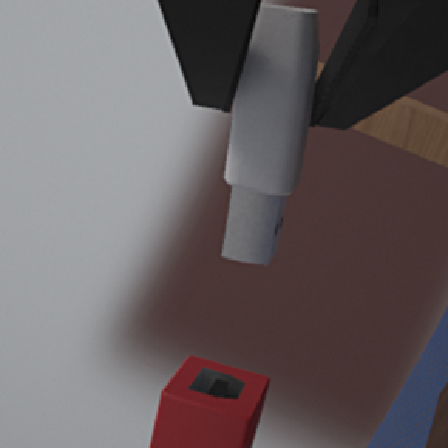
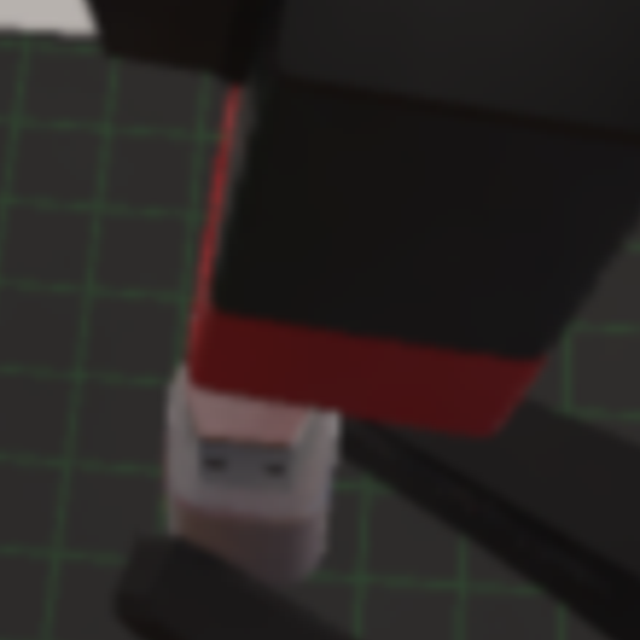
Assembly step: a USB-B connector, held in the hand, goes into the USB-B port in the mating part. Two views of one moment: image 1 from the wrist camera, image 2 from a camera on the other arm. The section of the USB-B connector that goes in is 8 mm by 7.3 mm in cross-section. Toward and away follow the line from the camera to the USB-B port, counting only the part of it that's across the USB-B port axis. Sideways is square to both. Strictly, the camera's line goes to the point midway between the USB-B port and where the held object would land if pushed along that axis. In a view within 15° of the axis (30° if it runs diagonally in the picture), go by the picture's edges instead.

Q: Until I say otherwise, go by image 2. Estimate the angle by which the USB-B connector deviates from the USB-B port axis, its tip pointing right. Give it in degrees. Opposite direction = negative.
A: -5
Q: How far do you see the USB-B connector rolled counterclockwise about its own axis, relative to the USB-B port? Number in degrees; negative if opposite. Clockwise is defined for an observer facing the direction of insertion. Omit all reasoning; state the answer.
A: -2
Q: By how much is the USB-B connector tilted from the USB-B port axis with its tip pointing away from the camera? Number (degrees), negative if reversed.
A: -2
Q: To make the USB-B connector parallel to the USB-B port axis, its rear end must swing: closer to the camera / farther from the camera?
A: closer
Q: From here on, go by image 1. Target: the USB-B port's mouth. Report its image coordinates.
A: x=218, y=384
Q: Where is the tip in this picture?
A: x=250, y=253
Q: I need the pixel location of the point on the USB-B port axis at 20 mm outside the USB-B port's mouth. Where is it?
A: x=243, y=274
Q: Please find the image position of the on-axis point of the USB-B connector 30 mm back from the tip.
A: x=279, y=67
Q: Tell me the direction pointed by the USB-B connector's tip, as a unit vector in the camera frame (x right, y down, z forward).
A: [-0.10, 0.98, 0.18]
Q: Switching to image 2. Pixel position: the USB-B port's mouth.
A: x=361, y=272
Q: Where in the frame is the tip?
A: x=251, y=382
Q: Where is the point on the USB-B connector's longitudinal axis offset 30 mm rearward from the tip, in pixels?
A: x=250, y=497
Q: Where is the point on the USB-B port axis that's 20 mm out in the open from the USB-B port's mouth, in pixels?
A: x=315, y=381
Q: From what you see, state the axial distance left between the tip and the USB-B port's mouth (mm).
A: 22.4 mm
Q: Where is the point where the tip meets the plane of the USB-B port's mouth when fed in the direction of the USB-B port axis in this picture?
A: x=294, y=260
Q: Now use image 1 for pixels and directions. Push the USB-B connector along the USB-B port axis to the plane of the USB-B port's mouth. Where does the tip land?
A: x=223, y=375
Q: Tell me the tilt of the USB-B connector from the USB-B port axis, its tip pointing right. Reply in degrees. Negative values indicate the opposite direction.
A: 2
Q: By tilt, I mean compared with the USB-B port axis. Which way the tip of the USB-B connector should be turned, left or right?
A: It should be turned to the left.
